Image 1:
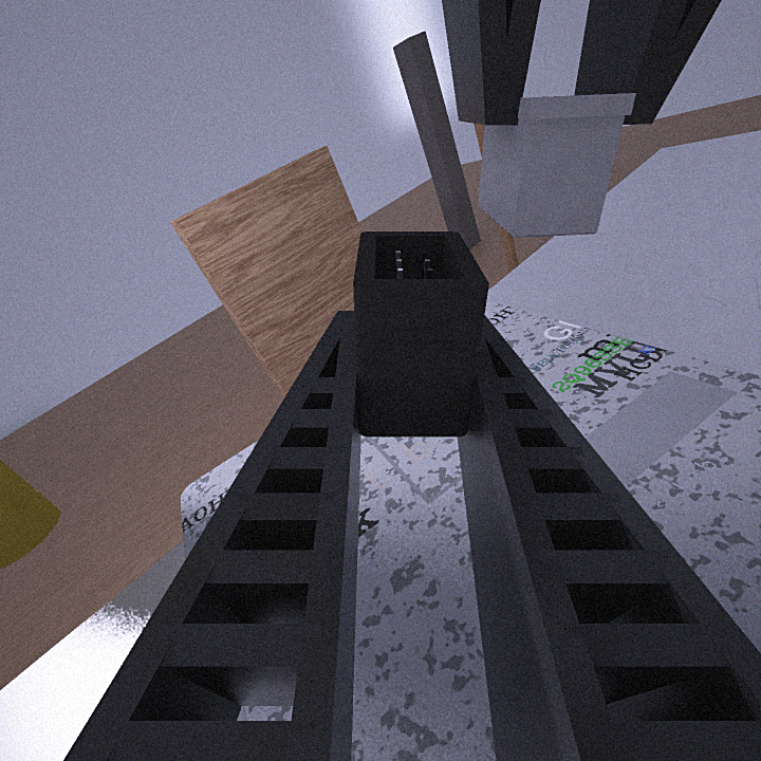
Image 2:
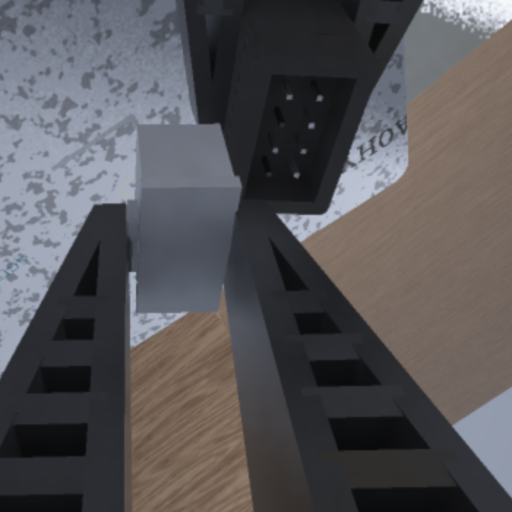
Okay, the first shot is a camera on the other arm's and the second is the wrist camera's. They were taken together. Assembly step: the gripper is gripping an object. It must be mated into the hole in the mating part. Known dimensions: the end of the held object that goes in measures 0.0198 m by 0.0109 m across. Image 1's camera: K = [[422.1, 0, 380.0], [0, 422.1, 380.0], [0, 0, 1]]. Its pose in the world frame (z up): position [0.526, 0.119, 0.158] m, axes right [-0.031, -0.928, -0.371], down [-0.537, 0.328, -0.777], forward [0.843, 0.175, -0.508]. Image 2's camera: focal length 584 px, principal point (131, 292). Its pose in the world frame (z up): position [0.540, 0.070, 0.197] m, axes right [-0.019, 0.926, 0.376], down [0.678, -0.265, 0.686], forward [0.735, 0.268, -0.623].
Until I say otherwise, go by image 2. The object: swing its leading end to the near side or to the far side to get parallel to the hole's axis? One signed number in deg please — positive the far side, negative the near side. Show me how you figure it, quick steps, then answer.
If it were straight, the object would be seen about 36° from end-on
It's seen about 37° from end-on
Its back end leans 37 - 36 = 1° to the far side, so its leading end points to the near side
=> 1
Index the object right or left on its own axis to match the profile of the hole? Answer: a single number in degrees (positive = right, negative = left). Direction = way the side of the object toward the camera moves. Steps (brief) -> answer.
Across its leading end, its midline runs from (134, 185) to (210, 184)
Matched to the hole, that would run from (135, 184) to (210, 185)
So it's rolled about 2° left
=> 2
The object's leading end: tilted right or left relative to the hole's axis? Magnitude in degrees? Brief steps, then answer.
Leading end at (172, 184)
10 mm back along its center line: (179, 230)
If it were straight, that would be at (177, 230)
The difference has a component of 2.5 px right
At about 7.58 px/mm, that's 2.5 / 7.58 = 0.3 mm
Its back end leans asin(0.3 / 10) = 2° that way, so its leading end points left
=> 2° left
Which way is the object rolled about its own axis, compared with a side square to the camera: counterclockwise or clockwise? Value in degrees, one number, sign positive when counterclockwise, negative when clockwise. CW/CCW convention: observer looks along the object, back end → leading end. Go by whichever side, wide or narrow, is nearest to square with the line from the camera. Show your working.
Across its leading end, its midline runs from (134, 185) to (210, 184)
Square to the camera, that would run from (135, 191) to (210, 178)
So it's rolled about 11° clockwise
=> -11
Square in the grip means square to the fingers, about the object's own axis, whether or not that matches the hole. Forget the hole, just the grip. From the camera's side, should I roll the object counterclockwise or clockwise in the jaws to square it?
counterclockwise
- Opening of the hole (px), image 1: (414, 254)
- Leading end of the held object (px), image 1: (529, 219)
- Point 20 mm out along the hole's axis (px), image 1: (422, 83)
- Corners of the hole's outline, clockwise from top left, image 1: (375, 235), (445, 235), (466, 279), (374, 279)
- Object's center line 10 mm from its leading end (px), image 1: (541, 141)
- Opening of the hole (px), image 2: (295, 144)
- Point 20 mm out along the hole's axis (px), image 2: (328, 236)
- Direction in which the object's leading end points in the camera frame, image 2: [-0.04, -0.73, 0.69]
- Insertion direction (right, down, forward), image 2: [-0.01, -0.72, 0.69]
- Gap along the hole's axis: 3.7 mm
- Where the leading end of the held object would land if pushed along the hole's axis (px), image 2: (171, 170)
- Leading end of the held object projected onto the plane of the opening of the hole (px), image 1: (524, 244)
